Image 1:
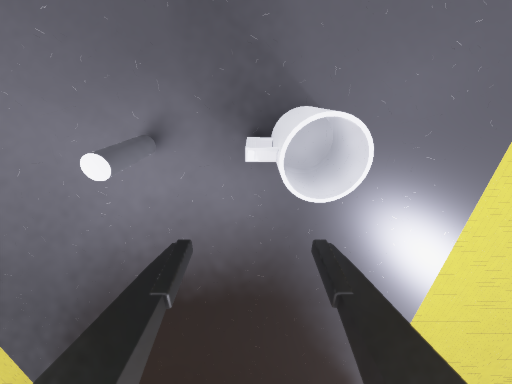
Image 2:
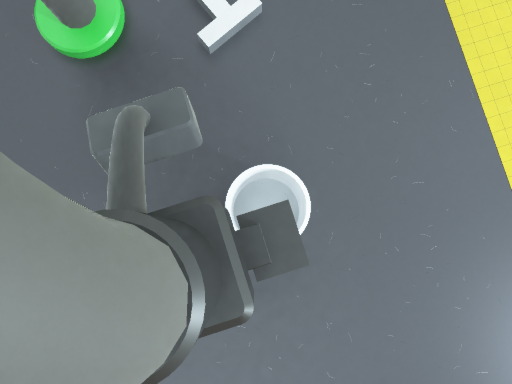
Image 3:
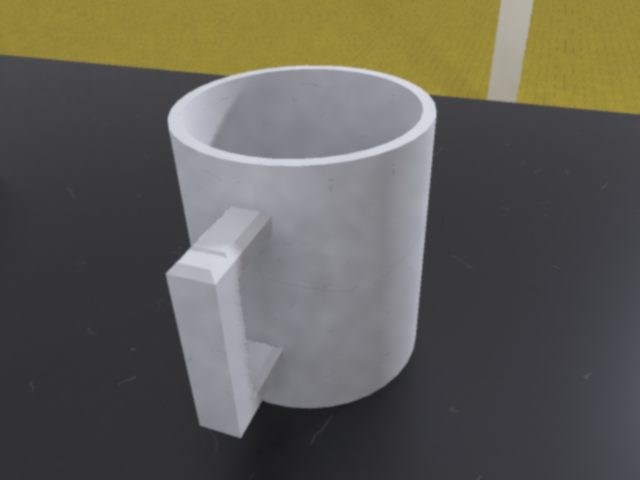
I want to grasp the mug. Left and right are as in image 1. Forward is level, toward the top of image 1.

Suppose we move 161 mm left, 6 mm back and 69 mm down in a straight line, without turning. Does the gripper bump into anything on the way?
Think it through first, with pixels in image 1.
Path of the gripper's tip: (252, 245) to (62, 199)
Height above the table: 154 mm to 86 mm
Nothing is in the way.
Answer: No.
